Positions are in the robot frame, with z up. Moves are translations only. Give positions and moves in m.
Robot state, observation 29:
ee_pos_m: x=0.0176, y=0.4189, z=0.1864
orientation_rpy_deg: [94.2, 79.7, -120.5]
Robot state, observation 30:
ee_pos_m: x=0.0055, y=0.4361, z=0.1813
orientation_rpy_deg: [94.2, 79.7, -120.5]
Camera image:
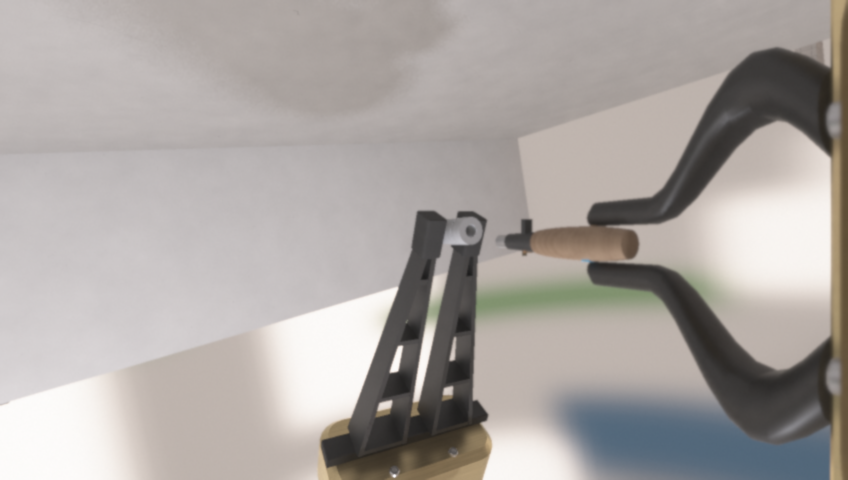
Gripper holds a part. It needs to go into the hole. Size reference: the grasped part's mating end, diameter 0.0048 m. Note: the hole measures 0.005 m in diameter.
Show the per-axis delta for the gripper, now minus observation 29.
x=-0.0121, y=0.0172, z=-0.0051
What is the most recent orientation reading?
[94.2, 79.7, -120.5]
